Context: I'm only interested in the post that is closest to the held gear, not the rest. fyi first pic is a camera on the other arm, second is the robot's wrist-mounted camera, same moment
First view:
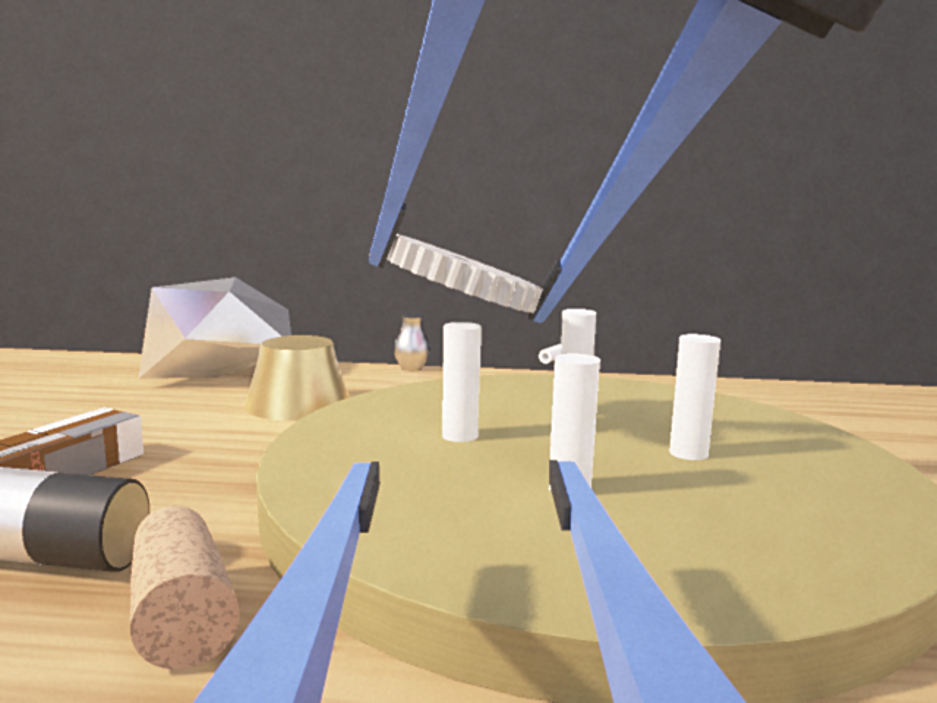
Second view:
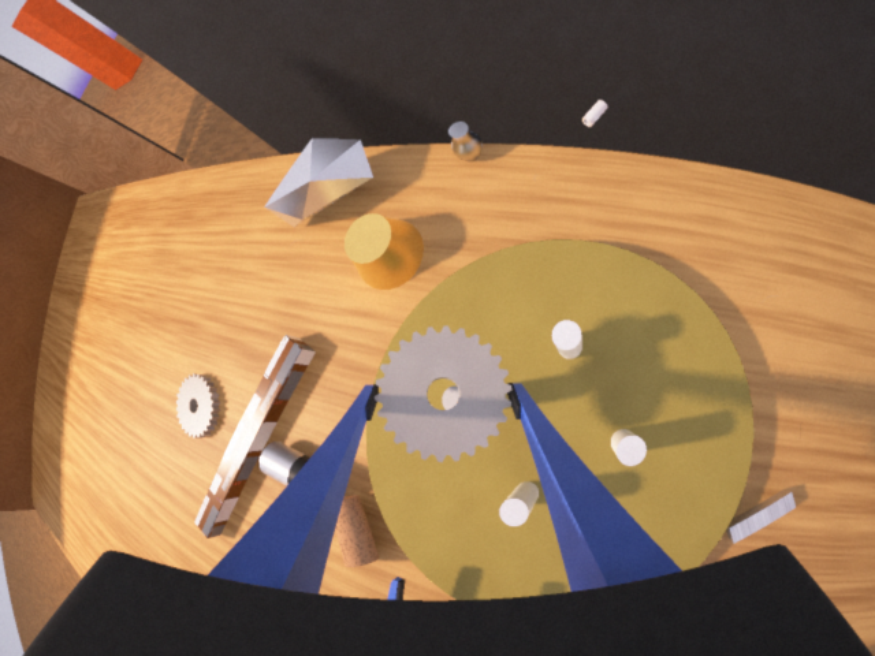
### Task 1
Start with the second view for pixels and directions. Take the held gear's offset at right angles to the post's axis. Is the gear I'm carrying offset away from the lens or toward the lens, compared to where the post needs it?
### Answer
It's offset away from the lens.
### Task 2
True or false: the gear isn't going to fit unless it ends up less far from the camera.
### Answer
True
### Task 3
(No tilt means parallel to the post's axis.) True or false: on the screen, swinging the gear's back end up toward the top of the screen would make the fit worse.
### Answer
True
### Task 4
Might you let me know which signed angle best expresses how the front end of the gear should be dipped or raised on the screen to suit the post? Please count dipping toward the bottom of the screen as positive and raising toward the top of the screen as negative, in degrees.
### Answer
-2°
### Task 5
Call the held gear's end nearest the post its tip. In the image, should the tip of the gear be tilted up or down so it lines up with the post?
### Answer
up
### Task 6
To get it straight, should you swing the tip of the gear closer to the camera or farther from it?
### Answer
closer
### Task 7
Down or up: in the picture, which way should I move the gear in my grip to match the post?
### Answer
down
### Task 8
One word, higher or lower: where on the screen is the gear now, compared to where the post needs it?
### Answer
higher
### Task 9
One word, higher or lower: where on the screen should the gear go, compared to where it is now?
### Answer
lower
